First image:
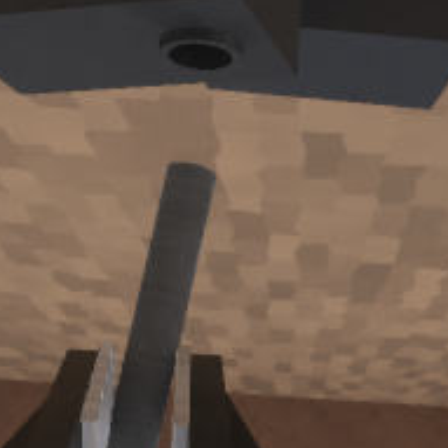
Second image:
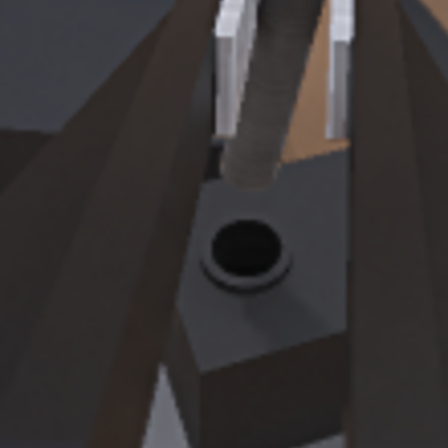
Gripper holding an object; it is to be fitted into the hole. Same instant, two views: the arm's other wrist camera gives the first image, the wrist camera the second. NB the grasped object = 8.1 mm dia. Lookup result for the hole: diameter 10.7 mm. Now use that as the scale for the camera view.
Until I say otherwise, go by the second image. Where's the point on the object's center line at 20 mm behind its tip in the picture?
(272, 74)

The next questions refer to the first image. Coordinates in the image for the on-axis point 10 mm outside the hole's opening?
(196, 114)

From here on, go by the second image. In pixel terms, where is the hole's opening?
(246, 248)

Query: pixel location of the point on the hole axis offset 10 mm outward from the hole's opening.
(248, 206)

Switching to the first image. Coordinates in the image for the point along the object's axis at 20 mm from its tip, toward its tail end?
(165, 289)

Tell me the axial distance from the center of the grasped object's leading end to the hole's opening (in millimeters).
20

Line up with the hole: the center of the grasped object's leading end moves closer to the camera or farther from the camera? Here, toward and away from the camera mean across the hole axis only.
farther

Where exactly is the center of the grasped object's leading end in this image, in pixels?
(192, 171)

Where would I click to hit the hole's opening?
(200, 57)

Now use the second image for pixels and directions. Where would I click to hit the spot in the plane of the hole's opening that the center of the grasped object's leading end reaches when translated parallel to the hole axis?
(245, 256)

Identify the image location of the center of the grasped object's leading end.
(248, 169)

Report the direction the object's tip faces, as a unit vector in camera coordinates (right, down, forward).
[-0.23, 0.74, 0.64]

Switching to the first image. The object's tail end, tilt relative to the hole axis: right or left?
left

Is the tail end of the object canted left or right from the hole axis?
left

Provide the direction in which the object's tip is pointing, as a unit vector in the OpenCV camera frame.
[0.20, -0.96, 0.18]

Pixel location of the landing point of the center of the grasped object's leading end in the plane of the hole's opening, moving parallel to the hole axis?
(201, 53)
